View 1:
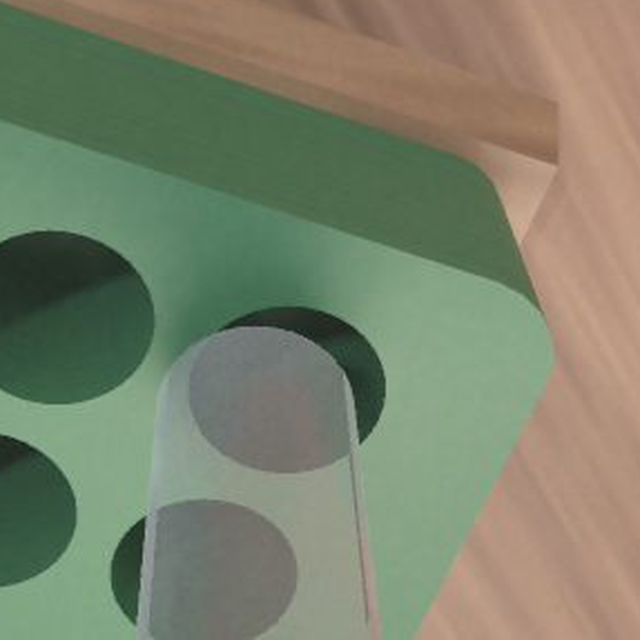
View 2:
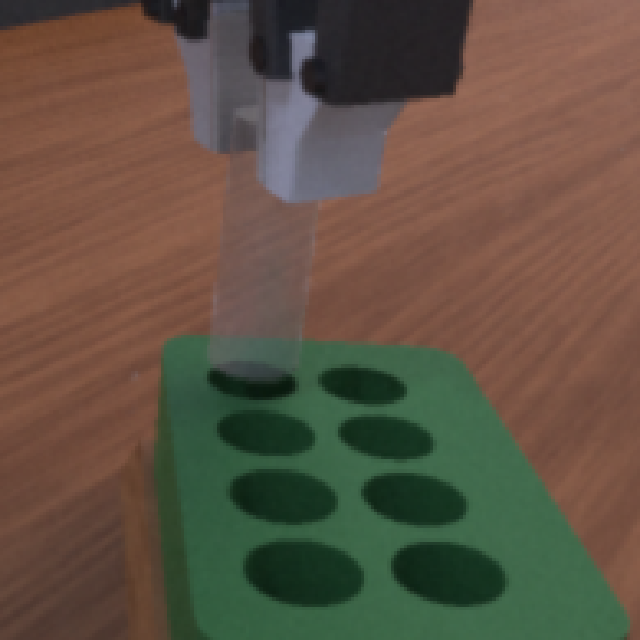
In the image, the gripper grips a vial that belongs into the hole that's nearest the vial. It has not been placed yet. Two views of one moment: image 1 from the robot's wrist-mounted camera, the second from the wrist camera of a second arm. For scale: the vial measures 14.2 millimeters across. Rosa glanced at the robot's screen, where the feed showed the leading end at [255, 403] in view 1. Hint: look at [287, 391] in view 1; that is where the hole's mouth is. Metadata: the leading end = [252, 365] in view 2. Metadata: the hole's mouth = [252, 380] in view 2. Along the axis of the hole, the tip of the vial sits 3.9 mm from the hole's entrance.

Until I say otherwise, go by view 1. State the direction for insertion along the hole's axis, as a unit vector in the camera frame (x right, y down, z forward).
[-0.01, -0.36, 0.93]
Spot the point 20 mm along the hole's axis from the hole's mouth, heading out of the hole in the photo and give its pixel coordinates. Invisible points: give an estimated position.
[300, 573]
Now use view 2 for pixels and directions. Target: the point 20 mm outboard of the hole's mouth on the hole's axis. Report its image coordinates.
[265, 263]
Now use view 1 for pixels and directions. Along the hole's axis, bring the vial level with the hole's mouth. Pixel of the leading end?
[254, 373]
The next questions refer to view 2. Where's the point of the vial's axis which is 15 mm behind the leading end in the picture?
[262, 276]
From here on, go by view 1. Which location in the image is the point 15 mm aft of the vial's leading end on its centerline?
[256, 540]
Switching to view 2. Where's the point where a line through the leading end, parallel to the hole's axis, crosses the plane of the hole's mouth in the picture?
[249, 387]
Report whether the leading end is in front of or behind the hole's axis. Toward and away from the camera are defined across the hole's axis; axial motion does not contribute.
In front
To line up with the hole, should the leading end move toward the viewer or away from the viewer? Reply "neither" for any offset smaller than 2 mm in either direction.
Away
